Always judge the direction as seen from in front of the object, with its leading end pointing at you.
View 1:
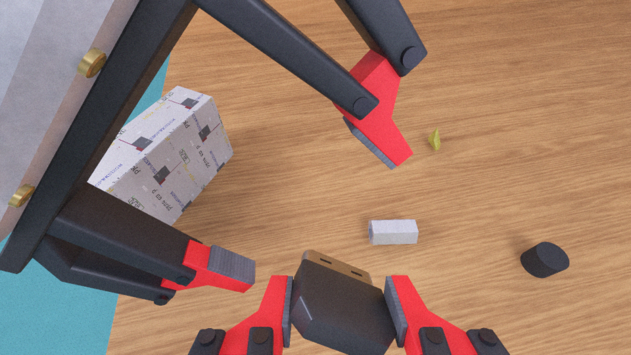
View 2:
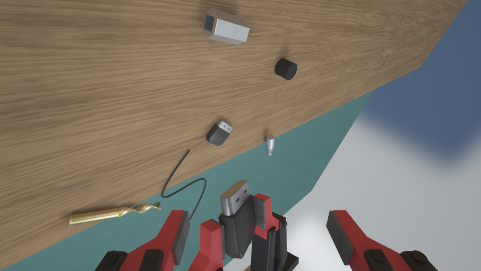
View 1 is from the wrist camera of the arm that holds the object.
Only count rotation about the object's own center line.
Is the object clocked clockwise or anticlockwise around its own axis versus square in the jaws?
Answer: Anticlockwise

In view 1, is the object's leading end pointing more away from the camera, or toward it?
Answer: Away

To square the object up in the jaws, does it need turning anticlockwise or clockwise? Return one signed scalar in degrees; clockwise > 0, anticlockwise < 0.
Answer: 25
